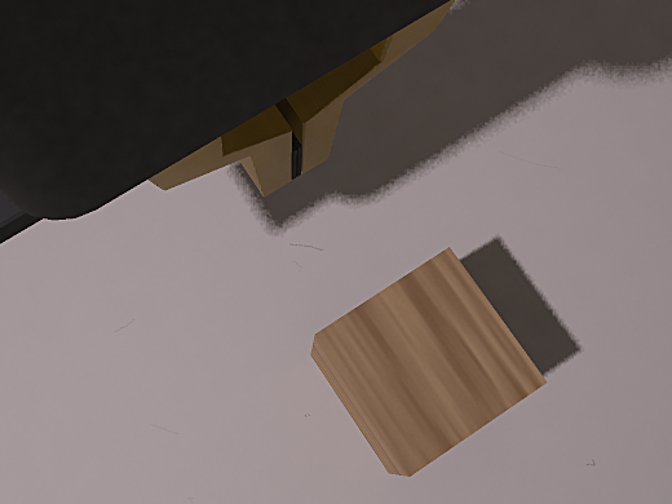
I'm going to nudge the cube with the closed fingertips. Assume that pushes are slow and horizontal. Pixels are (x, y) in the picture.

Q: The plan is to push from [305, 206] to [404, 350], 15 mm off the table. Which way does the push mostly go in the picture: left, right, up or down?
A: down

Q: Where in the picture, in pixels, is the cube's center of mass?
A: [417, 367]

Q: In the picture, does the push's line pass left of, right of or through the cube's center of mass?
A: Through it

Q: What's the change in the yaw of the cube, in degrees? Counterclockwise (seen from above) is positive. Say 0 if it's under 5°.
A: 0
